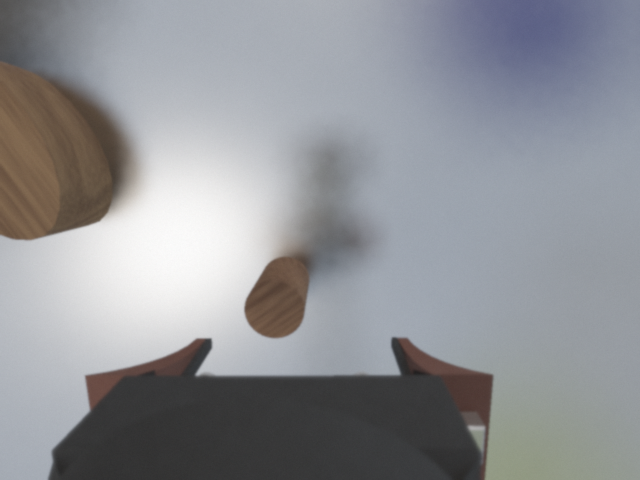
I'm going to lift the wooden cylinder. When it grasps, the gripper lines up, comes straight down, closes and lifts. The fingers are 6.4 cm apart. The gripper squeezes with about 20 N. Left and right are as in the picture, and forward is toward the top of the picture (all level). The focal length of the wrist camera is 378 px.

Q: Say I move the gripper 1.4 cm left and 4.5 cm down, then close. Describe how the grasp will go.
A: It's held firmly, and lifts cleanly.

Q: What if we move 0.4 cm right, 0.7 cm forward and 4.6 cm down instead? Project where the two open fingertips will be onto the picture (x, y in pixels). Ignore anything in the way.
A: (248, 285) and (383, 284)

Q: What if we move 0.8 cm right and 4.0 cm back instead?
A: (238, 440) and (407, 441)

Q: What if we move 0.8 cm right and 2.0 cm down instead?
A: (246, 320) and (401, 319)

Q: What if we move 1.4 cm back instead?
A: (214, 377) and (389, 376)

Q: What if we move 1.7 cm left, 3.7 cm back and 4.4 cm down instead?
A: (208, 371) and (338, 371)

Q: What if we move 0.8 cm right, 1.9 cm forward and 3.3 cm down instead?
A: (252, 267) and (399, 266)

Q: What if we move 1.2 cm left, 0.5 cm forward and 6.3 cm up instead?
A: (52, 466) and (383, 467)
